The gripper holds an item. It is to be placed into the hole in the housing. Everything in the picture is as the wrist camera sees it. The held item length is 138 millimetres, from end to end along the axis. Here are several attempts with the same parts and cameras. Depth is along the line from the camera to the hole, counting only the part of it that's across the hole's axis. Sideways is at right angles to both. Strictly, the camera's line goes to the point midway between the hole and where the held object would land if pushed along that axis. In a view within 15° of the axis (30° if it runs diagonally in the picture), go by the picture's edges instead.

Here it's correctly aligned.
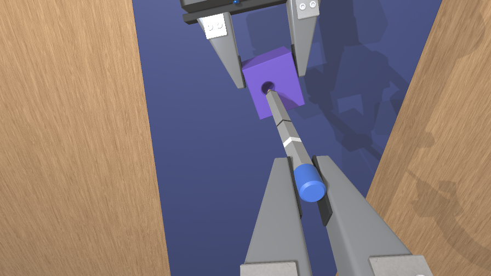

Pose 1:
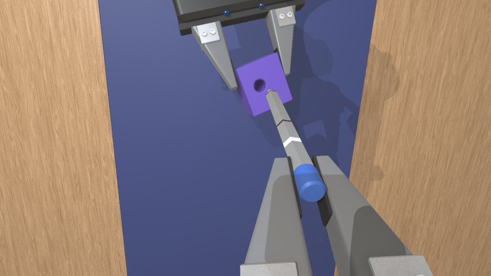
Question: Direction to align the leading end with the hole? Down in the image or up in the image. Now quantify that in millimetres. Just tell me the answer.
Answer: Up, 2.7 mm

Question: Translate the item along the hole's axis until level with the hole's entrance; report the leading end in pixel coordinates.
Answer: (260, 88)

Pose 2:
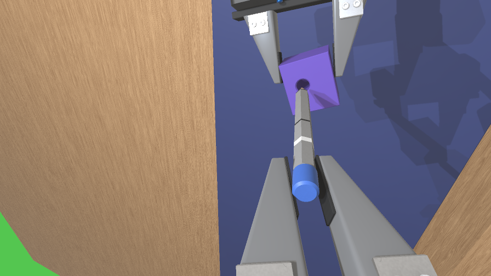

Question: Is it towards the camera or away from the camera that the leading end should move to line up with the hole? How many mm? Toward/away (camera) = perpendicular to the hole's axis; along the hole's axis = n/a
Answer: Away, 1.7 mm

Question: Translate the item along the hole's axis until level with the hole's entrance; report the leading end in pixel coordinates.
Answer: (303, 84)

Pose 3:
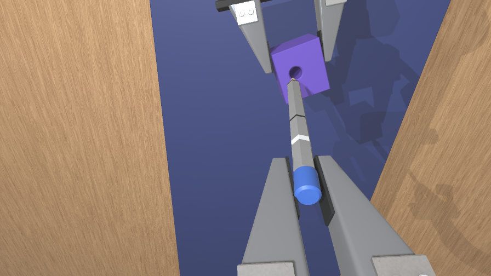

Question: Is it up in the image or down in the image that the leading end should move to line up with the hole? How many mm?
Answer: Down, 0.6 mm

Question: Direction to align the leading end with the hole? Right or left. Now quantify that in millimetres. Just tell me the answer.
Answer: Right, 7.1 mm

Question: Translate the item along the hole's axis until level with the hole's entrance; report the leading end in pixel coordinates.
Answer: (288, 72)

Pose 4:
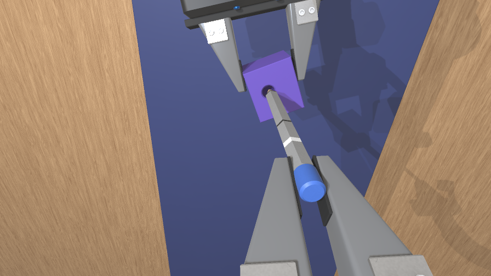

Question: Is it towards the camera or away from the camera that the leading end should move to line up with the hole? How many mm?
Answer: Away, 4.1 mm

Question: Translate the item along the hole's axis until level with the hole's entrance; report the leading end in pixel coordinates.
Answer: (268, 87)

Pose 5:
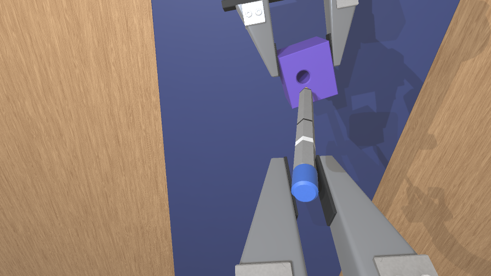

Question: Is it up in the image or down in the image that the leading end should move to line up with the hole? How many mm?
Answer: Up, 5.8 mm

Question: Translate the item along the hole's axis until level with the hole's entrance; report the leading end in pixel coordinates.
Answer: (303, 84)

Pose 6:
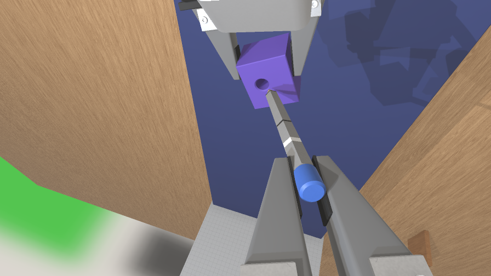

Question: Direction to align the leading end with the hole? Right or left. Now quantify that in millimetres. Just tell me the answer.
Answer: Left, 6.6 mm

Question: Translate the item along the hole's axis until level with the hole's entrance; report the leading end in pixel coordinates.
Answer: (269, 86)
